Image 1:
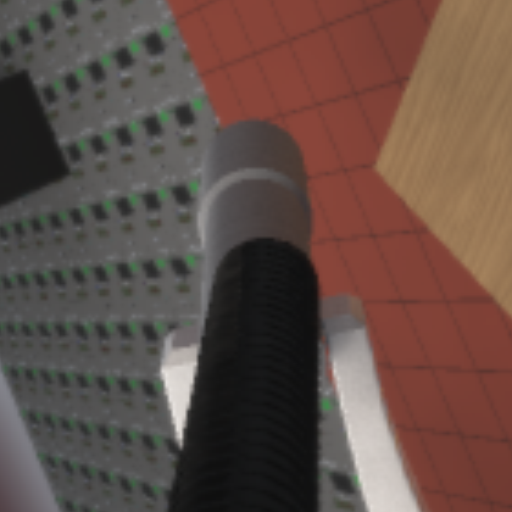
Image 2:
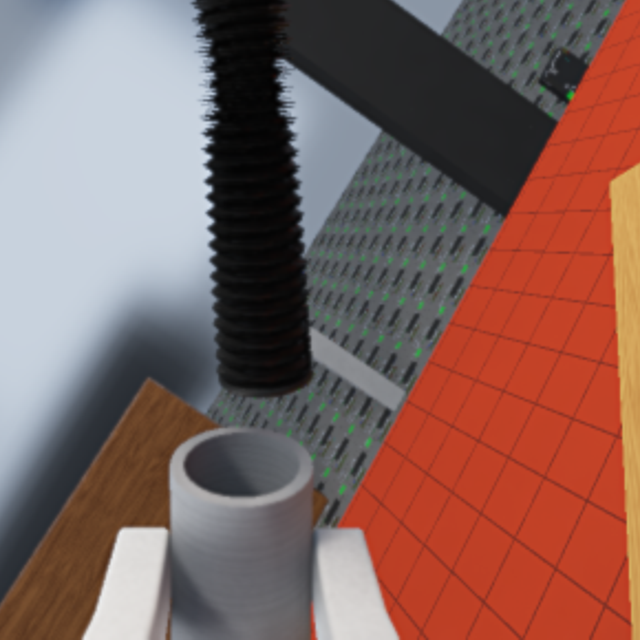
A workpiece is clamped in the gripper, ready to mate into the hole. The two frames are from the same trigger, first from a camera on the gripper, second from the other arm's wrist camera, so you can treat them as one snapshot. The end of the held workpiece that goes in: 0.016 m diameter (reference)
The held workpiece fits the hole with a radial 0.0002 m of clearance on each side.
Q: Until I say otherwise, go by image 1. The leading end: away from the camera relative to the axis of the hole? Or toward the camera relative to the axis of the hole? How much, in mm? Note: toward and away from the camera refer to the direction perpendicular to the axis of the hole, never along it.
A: Toward, 16.0 mm

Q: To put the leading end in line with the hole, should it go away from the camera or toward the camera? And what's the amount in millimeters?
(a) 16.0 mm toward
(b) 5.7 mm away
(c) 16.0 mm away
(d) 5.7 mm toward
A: c

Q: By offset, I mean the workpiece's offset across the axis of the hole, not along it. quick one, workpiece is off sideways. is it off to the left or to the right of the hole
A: to the right

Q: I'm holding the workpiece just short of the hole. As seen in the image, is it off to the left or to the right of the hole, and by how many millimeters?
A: To the right, 1.2 mm

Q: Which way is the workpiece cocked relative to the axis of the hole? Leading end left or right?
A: Right

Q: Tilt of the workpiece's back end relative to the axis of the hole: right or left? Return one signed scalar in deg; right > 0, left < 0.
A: -4
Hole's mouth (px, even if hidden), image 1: (262,367)
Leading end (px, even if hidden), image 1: (266,285)
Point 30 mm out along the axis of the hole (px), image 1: (268,488)
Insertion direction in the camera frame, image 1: [0.01, -0.19, 0.98]
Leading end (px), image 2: (265,378)
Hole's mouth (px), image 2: (241,462)
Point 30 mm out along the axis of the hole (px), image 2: (242,253)
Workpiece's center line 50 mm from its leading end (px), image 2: (245,69)
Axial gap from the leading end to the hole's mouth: 5.2 mm
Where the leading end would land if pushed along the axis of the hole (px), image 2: (265,409)
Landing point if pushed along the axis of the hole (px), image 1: (265,270)

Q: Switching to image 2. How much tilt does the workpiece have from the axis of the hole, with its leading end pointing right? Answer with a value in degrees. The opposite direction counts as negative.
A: +4
